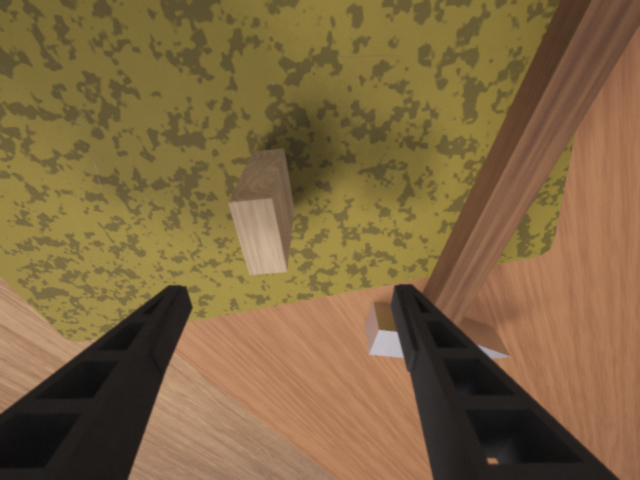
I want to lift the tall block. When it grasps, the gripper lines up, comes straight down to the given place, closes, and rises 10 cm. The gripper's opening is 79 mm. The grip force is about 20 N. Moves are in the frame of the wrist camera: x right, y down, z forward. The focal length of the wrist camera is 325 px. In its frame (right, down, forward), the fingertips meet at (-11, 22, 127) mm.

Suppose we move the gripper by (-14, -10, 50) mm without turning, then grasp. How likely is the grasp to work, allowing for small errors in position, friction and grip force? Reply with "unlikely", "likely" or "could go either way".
unlikely

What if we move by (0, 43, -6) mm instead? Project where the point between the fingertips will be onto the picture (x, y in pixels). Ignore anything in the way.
(290, 414)

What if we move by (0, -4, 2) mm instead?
(291, 285)

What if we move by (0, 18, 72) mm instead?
(301, 305)

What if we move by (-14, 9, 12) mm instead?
(262, 311)

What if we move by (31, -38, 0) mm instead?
(370, 200)

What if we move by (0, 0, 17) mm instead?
(294, 289)

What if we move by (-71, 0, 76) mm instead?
(189, 274)
